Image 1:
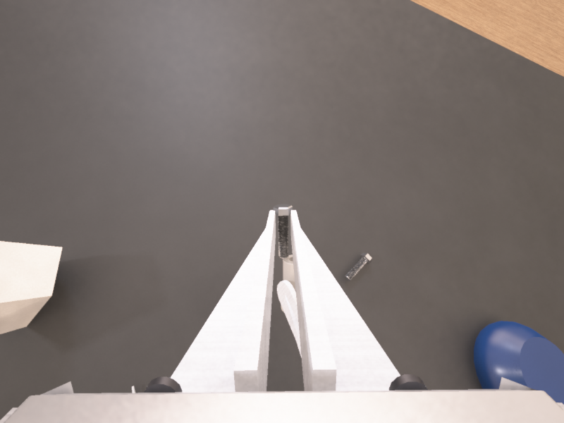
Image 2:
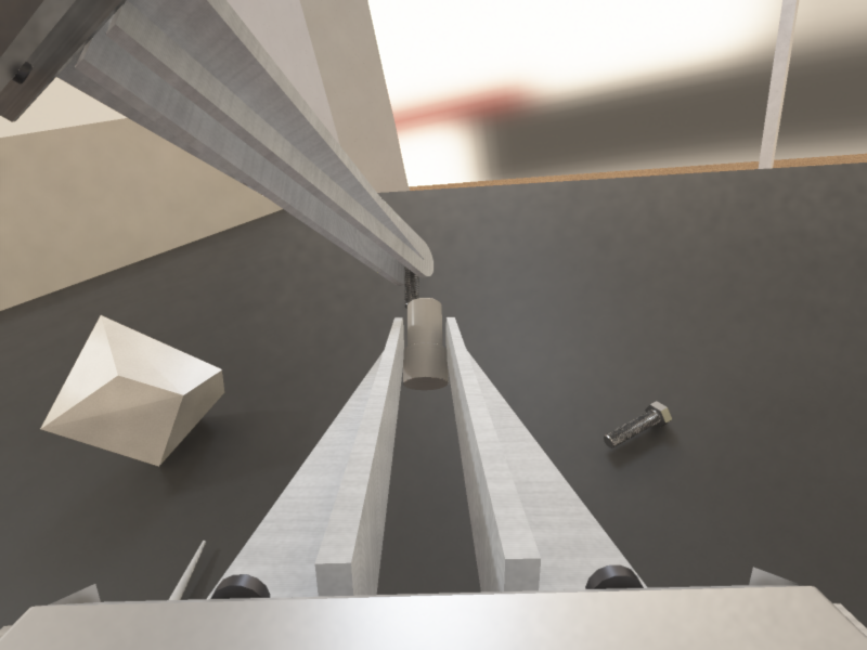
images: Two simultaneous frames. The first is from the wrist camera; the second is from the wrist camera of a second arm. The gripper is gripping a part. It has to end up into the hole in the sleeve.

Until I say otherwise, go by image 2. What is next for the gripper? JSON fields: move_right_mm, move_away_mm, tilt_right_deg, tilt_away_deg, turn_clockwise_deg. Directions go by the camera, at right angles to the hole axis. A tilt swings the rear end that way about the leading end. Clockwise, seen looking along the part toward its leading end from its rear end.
{"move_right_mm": 5.0, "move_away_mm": -3.7, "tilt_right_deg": 0, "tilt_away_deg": 0, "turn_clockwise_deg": 0}
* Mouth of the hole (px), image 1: [294, 259]
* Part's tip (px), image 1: [283, 256]
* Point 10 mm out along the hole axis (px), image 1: [294, 242]
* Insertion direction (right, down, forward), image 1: [0.01, 0.97, 0.26]
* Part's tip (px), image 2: [411, 306]
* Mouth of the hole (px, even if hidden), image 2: [424, 305]
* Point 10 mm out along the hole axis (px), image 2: [424, 283]
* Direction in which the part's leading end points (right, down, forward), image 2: [0.02, 0.91, -0.41]
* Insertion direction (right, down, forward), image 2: [0.02, 0.91, -0.41]
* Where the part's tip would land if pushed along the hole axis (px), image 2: [411, 309]
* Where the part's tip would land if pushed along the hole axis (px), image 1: [283, 258]
